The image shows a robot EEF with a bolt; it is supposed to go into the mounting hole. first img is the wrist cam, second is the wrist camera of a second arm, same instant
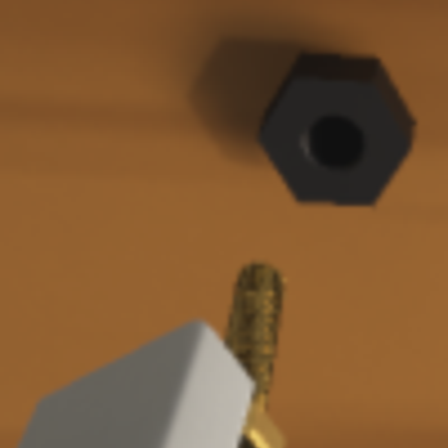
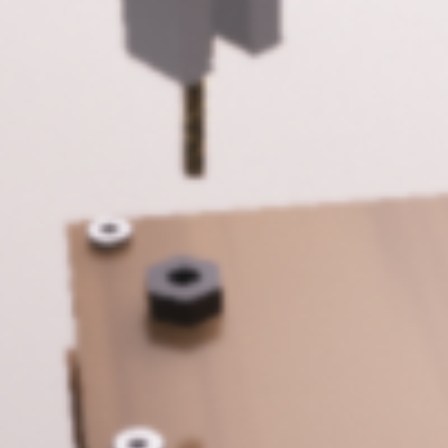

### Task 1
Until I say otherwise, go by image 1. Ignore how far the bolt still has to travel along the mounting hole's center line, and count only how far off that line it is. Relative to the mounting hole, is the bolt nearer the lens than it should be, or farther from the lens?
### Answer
Farther
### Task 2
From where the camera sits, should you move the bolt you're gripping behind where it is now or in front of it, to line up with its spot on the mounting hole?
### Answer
In front
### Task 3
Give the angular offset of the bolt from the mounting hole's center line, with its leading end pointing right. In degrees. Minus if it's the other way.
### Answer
-2
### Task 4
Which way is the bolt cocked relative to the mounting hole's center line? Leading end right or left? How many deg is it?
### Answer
Left, 2 degrees
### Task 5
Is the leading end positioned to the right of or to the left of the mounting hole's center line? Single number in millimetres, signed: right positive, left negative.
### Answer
-2.5
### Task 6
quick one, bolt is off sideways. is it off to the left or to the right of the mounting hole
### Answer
to the left
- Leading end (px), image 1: [261, 281]
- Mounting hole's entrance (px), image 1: [334, 144]
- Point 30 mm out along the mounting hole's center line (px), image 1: [281, 391]
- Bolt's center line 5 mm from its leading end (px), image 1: [253, 328]
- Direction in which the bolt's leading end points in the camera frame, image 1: [-0.03, -0.66, 0.75]
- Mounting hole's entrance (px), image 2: [183, 276]
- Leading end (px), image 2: [194, 174]
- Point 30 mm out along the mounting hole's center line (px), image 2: [172, 53]
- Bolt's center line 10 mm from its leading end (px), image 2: [194, 96]
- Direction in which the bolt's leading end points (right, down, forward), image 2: [-0.04, 0.80, 0.59]
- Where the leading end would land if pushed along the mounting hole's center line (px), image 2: [199, 288]
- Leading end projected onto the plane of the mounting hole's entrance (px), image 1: [291, 164]
